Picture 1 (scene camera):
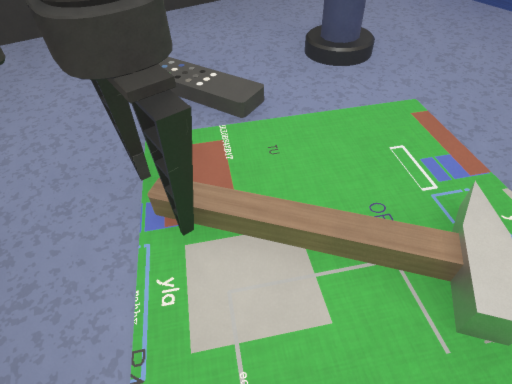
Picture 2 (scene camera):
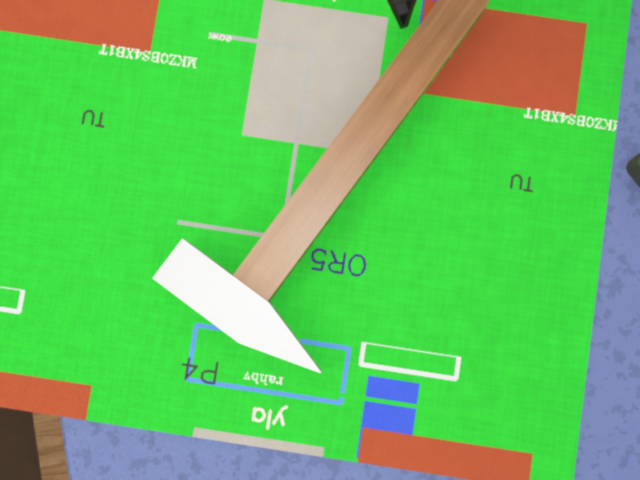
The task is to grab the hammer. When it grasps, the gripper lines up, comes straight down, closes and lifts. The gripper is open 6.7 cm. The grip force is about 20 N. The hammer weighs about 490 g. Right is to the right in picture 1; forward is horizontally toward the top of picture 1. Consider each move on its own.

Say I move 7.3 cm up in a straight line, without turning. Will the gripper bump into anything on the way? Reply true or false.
false

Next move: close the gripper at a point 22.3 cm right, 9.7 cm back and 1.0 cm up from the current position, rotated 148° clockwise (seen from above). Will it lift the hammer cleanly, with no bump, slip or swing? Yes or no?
No
